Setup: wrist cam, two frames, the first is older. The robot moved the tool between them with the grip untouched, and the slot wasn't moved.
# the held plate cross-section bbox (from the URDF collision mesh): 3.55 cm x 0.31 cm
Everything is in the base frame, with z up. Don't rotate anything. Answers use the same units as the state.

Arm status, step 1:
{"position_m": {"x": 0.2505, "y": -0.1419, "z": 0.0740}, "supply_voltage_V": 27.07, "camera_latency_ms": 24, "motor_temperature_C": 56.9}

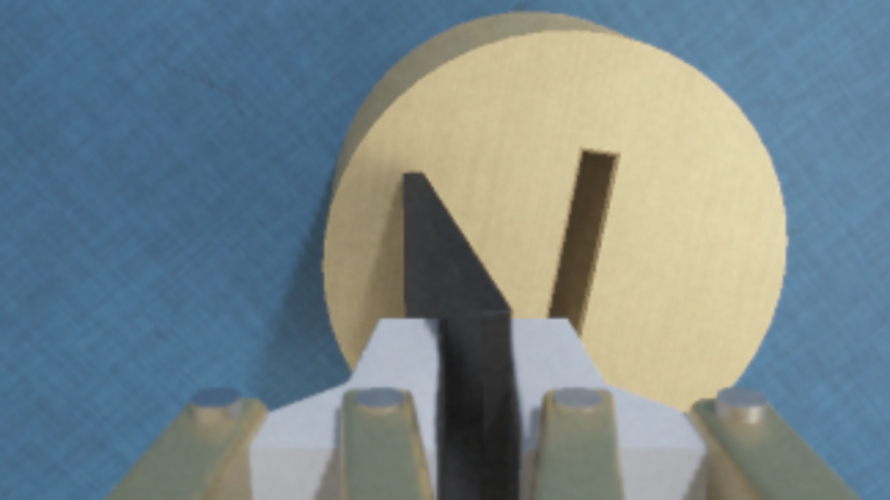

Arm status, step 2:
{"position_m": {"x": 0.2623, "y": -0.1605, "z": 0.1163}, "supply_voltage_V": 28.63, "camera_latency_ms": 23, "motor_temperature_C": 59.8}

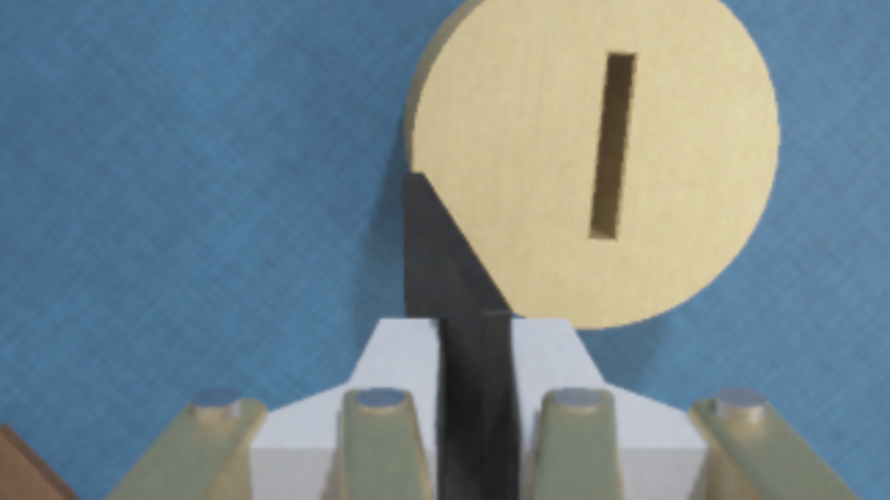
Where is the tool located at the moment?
{"x": 0.2623, "y": -0.1605, "z": 0.1163}
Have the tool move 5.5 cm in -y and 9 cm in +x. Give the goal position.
{"x": 0.3523, "y": -0.2155, "z": 0.1163}
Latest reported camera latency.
23 ms
